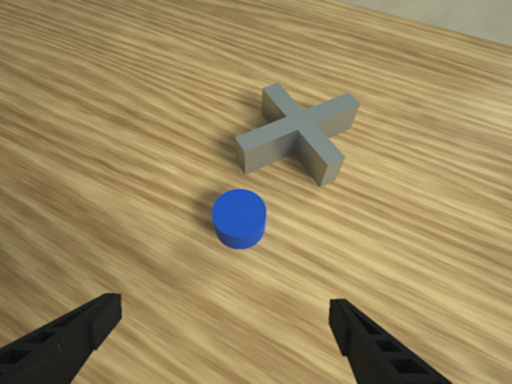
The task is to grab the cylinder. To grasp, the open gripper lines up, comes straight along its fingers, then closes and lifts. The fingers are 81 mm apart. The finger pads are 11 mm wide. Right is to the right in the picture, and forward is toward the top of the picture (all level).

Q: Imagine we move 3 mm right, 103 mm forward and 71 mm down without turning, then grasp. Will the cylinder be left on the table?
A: Yes.

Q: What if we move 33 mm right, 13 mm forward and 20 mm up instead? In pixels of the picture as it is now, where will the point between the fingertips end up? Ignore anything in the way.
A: (315, 258)

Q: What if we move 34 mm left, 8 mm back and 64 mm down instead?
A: (171, 346)

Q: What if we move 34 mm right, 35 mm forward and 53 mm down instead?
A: (291, 265)

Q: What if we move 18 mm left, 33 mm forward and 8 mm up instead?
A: (186, 223)

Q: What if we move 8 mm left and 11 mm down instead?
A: (209, 313)
